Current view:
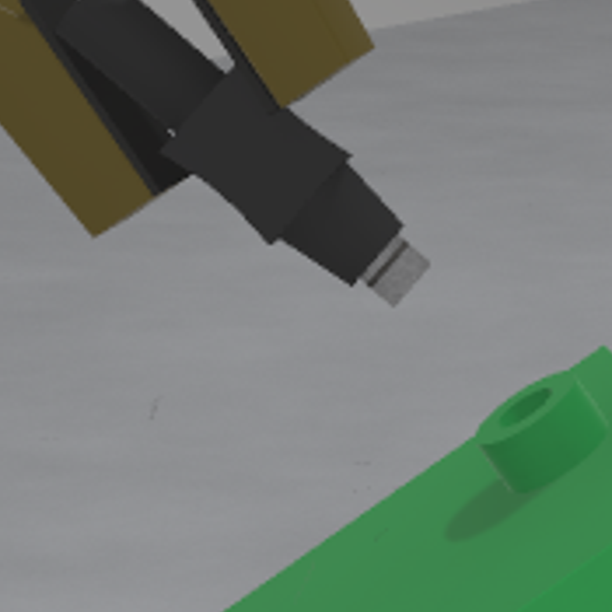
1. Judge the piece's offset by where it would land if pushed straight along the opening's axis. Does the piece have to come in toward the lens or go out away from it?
out
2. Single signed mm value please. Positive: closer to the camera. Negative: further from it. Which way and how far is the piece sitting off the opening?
6
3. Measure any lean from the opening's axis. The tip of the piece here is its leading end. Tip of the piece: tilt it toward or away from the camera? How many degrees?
Away, 12°
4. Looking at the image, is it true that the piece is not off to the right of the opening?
Yes
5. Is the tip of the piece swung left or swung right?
It's swung right.
